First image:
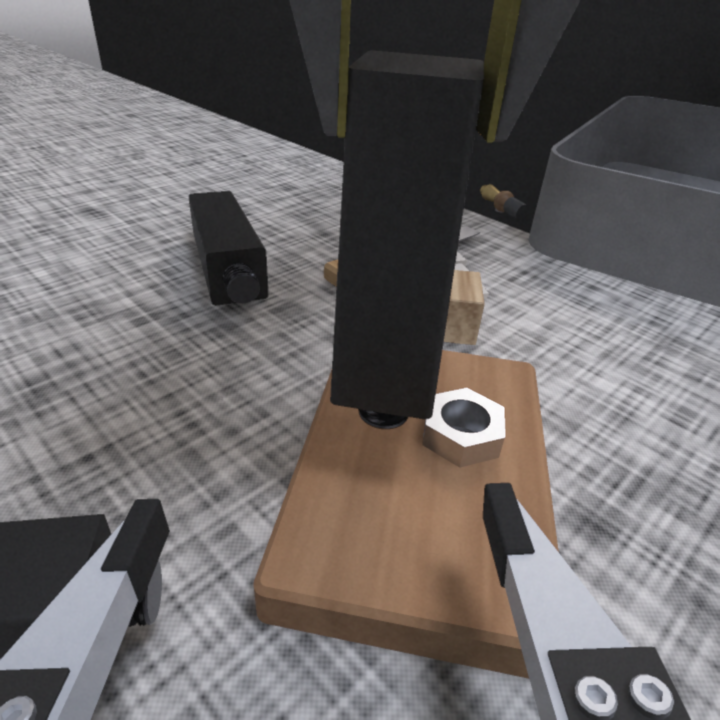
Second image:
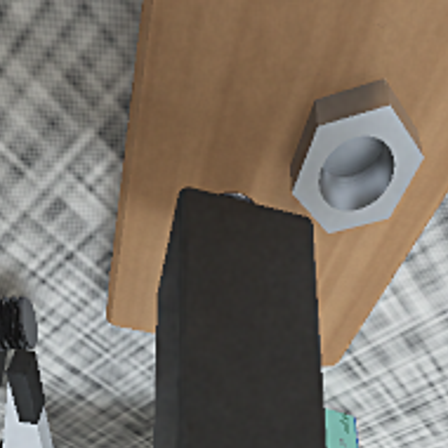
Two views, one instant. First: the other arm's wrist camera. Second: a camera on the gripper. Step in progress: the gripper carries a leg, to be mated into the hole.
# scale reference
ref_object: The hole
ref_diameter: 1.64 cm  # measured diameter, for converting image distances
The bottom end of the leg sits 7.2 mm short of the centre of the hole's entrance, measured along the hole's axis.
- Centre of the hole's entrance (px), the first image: (465, 415)
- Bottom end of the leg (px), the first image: (383, 412)
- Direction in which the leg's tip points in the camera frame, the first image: [-0.05, 0.80, 0.60]
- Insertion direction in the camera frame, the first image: [-0.05, 0.80, 0.60]
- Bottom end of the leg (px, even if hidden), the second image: (229, 224)
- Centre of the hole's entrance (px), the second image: (356, 175)
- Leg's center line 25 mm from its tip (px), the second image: (230, 304)
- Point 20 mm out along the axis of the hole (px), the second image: (365, 237)
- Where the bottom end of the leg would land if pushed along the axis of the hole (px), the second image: (228, 203)
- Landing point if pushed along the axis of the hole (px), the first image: (381, 430)
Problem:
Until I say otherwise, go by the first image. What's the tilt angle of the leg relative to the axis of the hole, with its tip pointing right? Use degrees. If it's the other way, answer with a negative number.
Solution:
0
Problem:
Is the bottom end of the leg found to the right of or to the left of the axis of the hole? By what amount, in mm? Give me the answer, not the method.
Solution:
25.4 mm left
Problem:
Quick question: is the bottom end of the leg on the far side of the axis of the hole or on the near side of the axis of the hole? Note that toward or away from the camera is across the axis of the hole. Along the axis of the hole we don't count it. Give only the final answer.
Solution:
Near side
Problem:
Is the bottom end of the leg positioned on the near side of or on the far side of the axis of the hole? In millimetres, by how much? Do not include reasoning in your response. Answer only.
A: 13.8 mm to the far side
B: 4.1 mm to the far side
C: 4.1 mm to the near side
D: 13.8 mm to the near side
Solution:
D
